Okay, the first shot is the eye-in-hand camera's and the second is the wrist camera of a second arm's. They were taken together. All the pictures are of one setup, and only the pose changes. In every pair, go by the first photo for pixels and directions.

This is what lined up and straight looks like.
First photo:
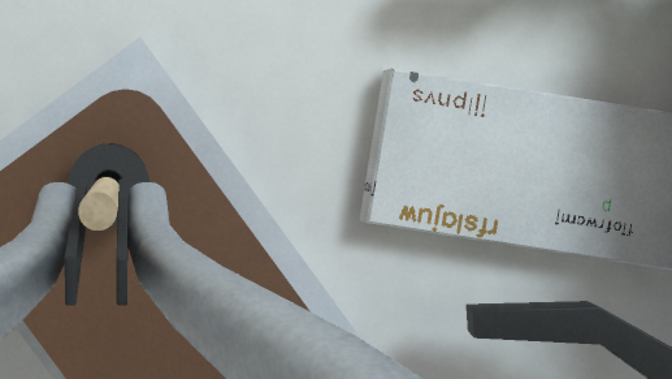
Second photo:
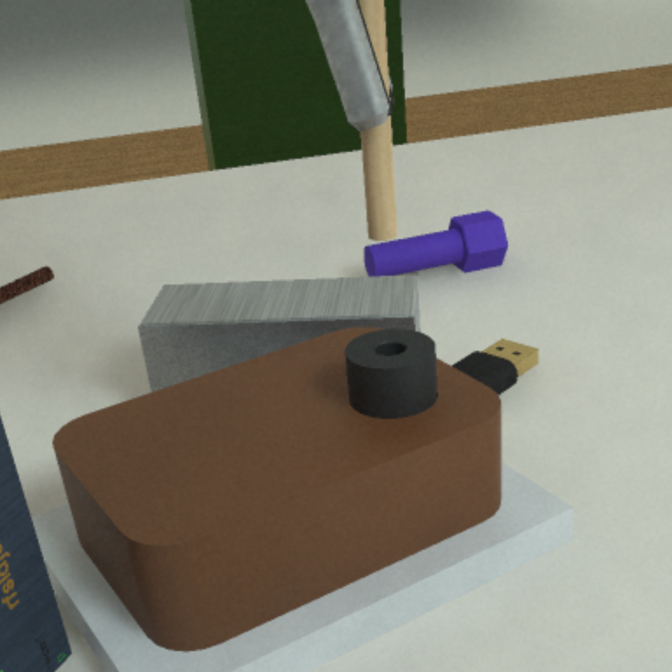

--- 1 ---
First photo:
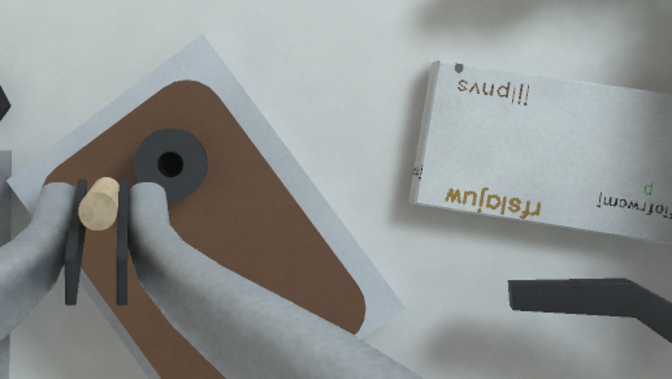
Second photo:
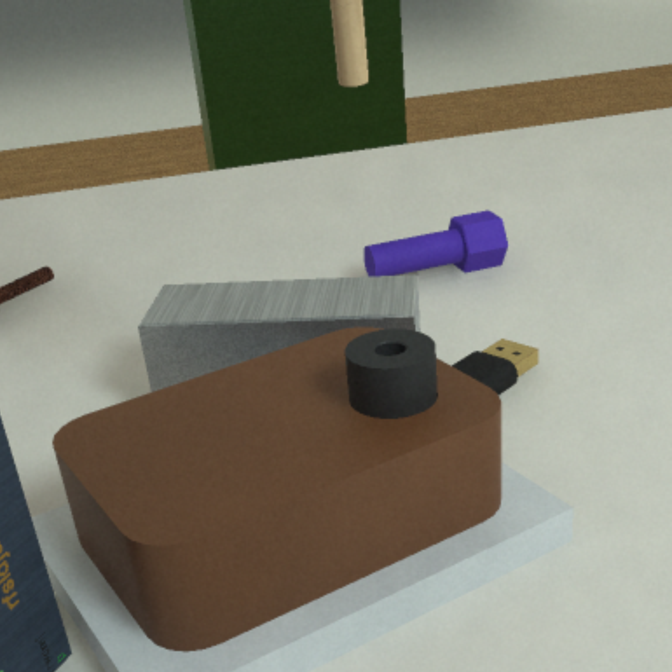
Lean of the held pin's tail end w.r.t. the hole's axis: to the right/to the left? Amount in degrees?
5.6 degrees right

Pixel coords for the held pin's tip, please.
(106, 191)

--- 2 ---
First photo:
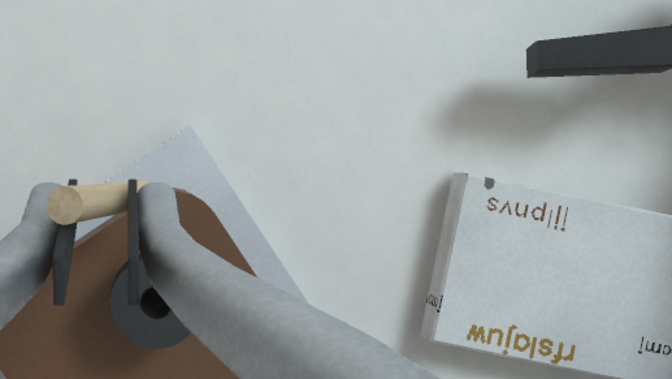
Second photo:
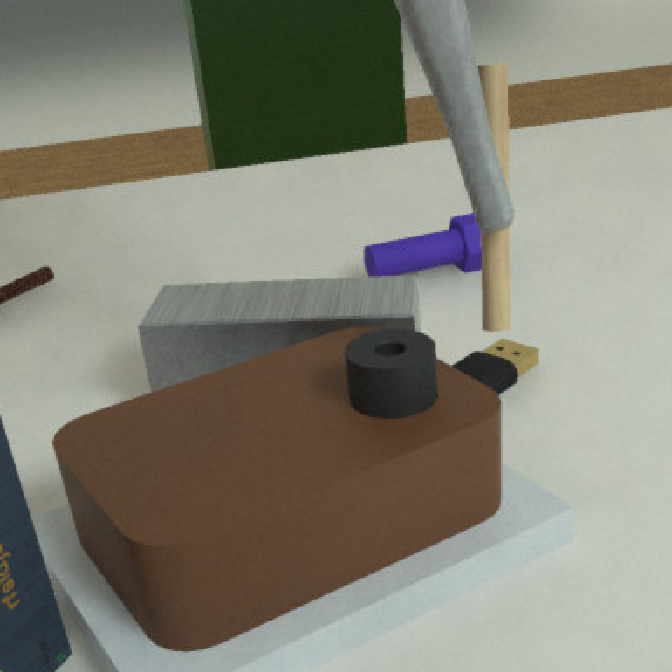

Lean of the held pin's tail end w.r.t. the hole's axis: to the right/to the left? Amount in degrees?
14.1 degrees left

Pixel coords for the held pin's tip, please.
(142, 194)

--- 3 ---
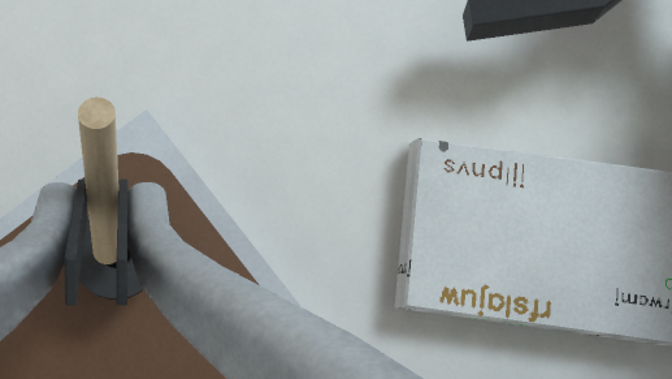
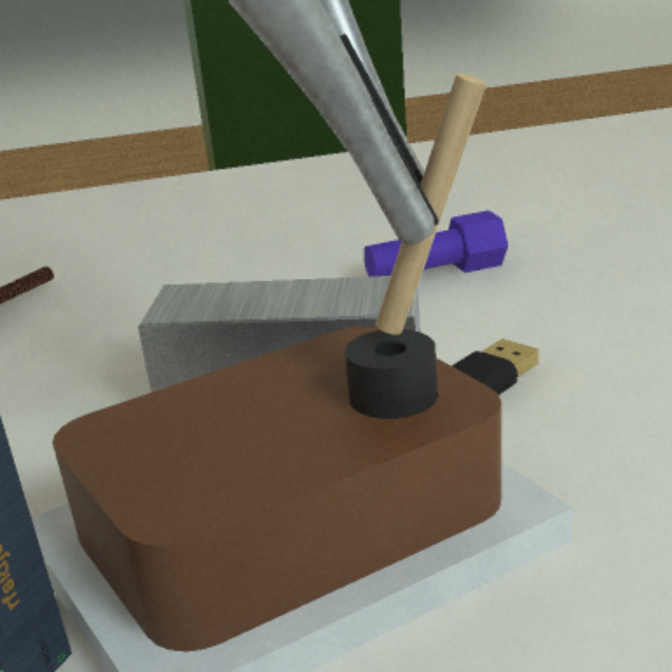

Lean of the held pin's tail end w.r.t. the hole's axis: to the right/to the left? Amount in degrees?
0.4 degrees left

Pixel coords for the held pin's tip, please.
(107, 251)

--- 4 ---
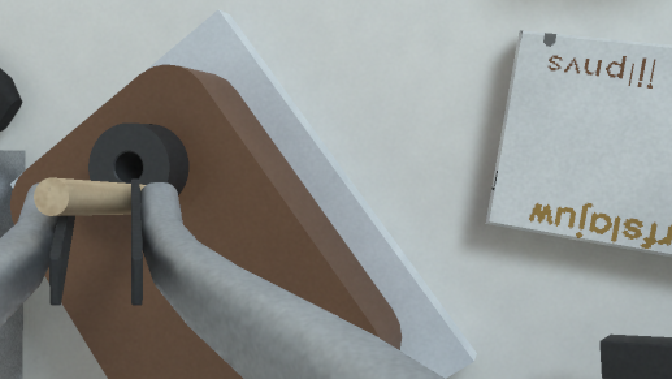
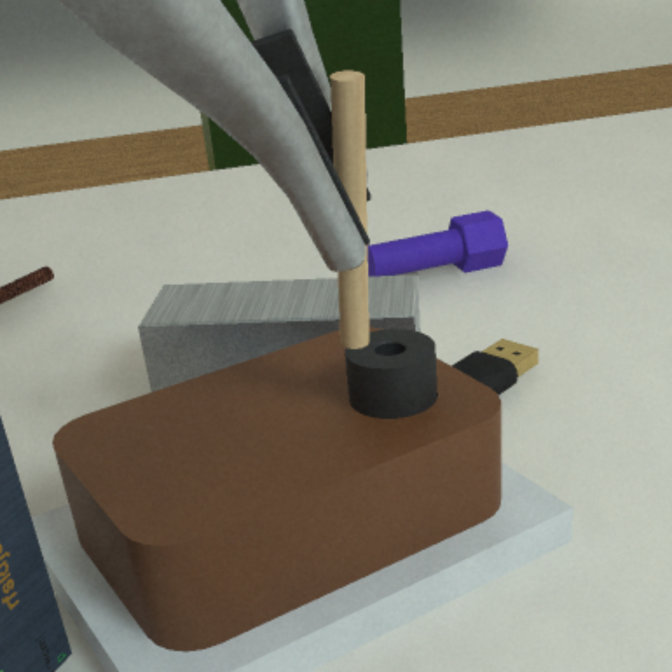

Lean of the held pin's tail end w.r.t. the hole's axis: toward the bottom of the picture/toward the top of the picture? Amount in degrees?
2.9 degrees up

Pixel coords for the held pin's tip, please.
(154, 199)

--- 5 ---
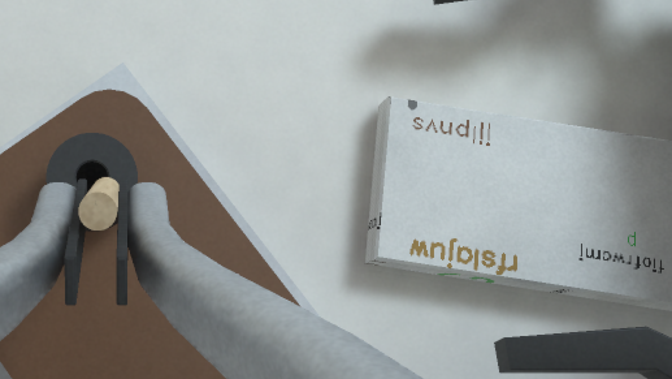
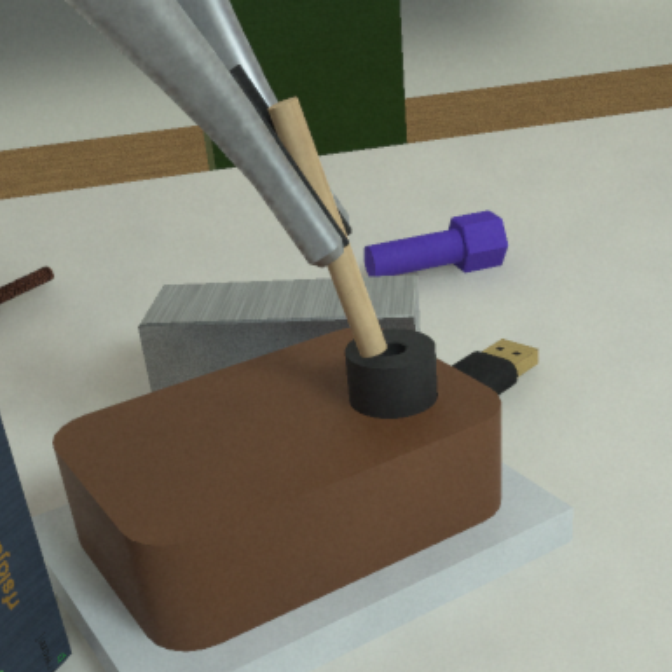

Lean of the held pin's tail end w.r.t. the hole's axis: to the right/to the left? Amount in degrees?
2.1 degrees left

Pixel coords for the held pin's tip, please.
(106, 191)
